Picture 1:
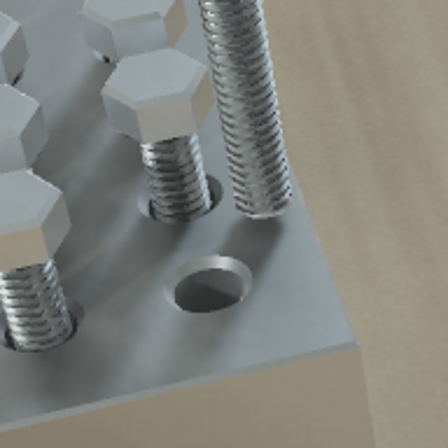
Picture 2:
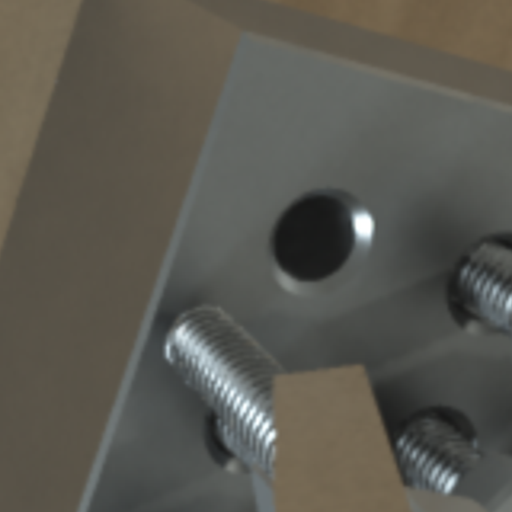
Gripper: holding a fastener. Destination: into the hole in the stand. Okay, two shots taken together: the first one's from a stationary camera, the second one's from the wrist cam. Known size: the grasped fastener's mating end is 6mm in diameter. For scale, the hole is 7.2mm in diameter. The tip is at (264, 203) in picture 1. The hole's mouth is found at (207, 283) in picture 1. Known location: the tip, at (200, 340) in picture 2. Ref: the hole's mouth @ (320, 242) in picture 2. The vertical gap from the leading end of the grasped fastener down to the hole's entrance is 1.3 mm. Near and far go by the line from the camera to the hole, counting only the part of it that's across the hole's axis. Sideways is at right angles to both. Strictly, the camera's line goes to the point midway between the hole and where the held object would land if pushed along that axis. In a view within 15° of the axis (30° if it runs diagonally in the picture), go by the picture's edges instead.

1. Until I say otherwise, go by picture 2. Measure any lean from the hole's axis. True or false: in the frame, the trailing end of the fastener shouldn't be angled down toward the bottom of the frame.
True

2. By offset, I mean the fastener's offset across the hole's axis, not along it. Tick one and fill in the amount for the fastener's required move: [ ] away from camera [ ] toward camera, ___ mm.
Away from camera, 3 mm

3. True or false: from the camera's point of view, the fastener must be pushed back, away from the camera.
True
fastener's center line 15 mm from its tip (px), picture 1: (242, 74)
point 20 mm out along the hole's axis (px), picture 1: (171, 113)
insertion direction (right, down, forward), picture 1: [0.06, 0.69, 0.72]
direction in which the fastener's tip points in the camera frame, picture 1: [0.05, 0.71, 0.70]
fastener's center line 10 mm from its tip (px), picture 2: (252, 394)
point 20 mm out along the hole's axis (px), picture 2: (451, 338)
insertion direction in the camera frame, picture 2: [-0.32, -0.30, 0.90]
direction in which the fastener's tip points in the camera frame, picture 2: [-0.29, -0.32, 0.90]
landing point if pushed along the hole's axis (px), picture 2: (194, 333)
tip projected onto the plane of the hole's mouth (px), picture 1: (266, 213)
